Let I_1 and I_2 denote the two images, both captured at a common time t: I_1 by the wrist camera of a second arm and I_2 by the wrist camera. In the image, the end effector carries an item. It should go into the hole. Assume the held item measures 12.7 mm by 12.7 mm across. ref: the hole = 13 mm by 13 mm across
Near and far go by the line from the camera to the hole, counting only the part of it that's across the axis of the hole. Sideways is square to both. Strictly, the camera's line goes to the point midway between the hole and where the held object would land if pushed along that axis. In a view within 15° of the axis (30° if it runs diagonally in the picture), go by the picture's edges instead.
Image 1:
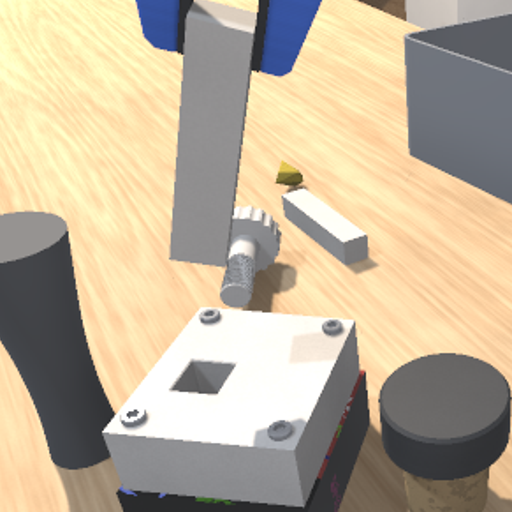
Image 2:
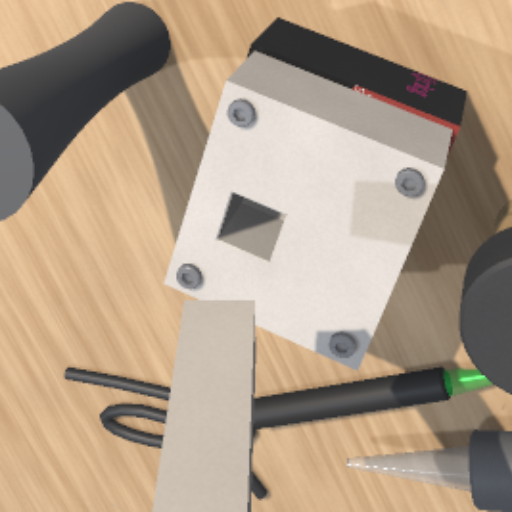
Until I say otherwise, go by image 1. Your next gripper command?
Tilt the item's back end 13.7° to the left and 8.5° further from the camera, pivoting on its tip. Twist it 16.9° clockwise, as seen from its back end. Shift the item 6.7 mm to the left. Then push it straight in.
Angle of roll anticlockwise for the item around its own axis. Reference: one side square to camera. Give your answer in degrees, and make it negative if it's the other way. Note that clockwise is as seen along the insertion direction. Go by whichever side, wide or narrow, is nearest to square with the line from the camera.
-4.7
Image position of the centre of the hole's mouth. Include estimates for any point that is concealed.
[203, 376]
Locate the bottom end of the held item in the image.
[201, 248]
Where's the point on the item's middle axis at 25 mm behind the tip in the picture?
[209, 163]
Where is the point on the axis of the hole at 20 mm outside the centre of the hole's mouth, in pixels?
[189, 318]
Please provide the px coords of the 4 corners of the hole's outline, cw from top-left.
[192, 359], [236, 363], [216, 393], [170, 389]
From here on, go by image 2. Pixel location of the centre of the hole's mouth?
[250, 228]
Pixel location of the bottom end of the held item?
[220, 328]
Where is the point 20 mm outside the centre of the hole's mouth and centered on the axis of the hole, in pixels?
[222, 275]
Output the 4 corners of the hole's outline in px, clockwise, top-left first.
[232, 193], [285, 216], [269, 262], [217, 239]
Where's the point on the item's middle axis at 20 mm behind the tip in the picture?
[213, 412]
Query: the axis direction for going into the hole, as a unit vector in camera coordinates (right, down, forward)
[0.27, -0.29, 0.92]
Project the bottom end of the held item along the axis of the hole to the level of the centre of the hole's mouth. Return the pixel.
[278, 223]
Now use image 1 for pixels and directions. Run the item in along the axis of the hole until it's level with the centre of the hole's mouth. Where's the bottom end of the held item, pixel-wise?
[228, 369]
